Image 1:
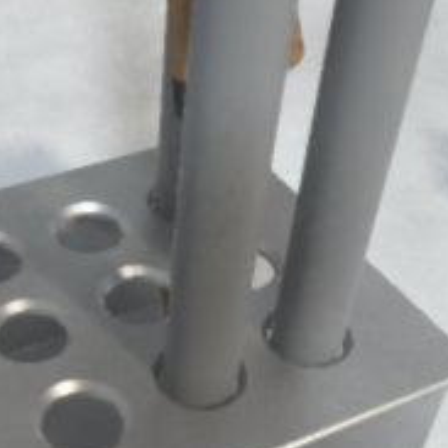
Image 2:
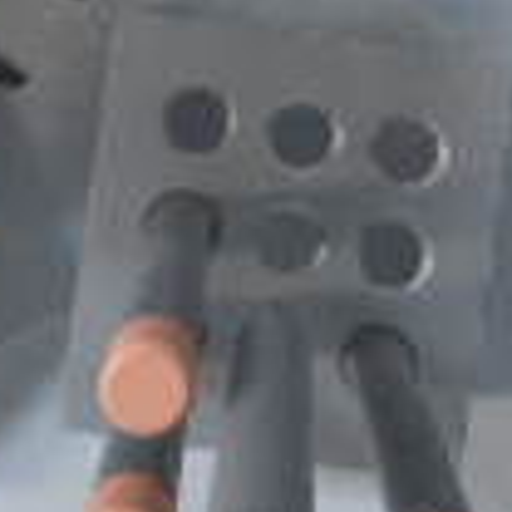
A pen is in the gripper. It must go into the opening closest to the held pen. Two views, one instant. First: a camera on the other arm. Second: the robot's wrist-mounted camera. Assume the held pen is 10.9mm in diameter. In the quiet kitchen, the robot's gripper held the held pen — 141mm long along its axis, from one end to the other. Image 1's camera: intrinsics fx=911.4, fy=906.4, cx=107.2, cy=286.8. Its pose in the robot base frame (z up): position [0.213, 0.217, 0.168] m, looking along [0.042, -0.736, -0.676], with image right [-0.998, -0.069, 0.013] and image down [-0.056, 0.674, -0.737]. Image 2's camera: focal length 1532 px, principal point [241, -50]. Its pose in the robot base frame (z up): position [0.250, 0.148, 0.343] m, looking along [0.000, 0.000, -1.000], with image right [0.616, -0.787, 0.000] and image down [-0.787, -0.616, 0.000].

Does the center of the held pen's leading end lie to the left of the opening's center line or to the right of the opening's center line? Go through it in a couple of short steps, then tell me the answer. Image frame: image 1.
Leading end at [179, 115], opening at [139, 294]
Gap along the axis ≈ 33.9 mm
Pushed straight in, it lands at [165, 296]
Its miss has a component of 25.7 px to the right
Scale that way ≈ 6.2 px/mm
Offset = 25.7 / 6.2 = 4.1 mm
Answer: right

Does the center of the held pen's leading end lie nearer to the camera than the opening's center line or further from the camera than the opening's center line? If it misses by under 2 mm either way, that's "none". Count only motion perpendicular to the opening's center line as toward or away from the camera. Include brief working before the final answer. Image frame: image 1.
Leading end at [179, 115], opening at [139, 294]
Gap along the axis ≈ 33.9 mm
Pushed straight in, it lands at [165, 296]
Its miss has a component of 0.4 px nearer to the camera
Scale that way ≈ 4.19 px/mm
Offset = 0.4 / 4.19 = 0.1 mm
Answer: none
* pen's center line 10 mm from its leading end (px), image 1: [187, 50]
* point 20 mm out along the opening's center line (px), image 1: [144, 195]
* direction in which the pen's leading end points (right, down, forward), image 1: [-0.05, 0.72, 0.69]
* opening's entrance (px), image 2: [287, 242]
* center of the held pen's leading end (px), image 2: [277, 303]
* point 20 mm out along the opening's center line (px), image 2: [291, 265]
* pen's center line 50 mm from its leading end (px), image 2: [269, 401]
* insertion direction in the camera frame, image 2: [0.00, 0.00, 1.00]
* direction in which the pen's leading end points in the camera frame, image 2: [0.04, -0.02, 1.00]
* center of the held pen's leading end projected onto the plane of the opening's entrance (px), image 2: [272, 260]

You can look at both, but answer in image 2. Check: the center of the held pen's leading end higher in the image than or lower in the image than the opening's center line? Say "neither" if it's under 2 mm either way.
lower

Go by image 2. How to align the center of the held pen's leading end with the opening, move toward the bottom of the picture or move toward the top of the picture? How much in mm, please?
up, 3.2 mm
